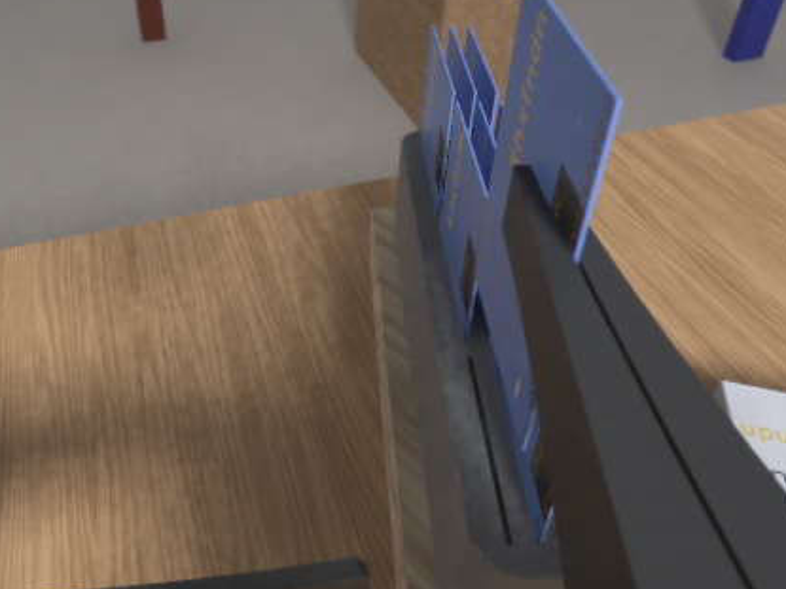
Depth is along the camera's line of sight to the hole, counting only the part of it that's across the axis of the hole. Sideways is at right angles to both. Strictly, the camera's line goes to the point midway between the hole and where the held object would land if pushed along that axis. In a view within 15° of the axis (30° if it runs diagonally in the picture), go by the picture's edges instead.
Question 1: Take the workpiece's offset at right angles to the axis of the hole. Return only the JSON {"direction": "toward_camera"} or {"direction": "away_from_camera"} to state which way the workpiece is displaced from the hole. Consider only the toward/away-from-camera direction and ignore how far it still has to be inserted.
{"direction": "away_from_camera"}

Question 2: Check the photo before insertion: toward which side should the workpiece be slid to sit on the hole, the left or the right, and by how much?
The right, 2.3 mm

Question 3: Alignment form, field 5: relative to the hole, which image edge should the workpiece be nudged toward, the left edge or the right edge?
Right edge
